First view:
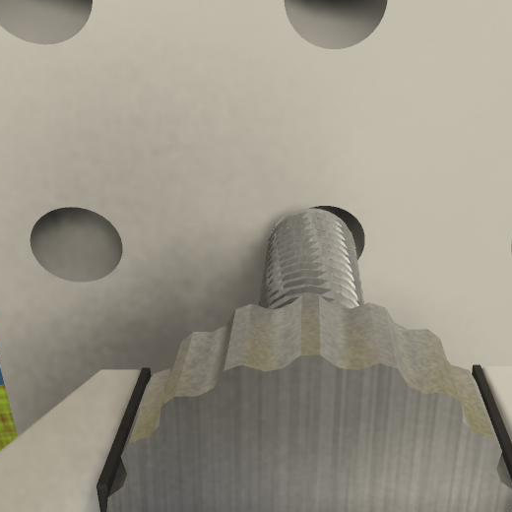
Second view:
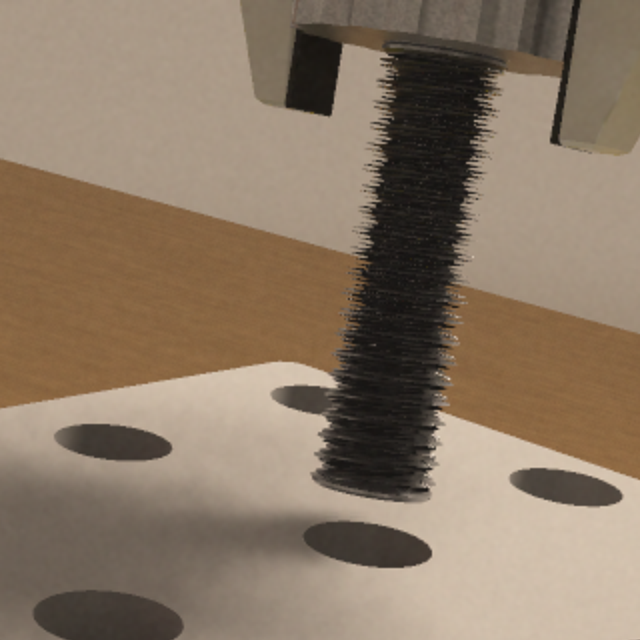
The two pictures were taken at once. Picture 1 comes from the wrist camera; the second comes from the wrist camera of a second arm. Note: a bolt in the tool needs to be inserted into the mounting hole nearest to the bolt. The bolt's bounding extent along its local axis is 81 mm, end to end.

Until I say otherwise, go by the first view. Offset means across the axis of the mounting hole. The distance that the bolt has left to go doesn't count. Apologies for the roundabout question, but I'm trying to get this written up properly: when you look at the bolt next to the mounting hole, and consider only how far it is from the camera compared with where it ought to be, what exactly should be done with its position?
Move it farther from the camera

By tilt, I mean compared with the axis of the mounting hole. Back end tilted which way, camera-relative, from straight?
Toward the camera.

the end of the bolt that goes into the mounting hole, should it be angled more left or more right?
left

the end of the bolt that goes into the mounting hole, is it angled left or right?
right

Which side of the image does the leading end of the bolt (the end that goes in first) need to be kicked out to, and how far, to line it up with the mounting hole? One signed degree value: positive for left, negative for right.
3.2°

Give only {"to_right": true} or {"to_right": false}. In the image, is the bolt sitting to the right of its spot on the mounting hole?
{"to_right": false}
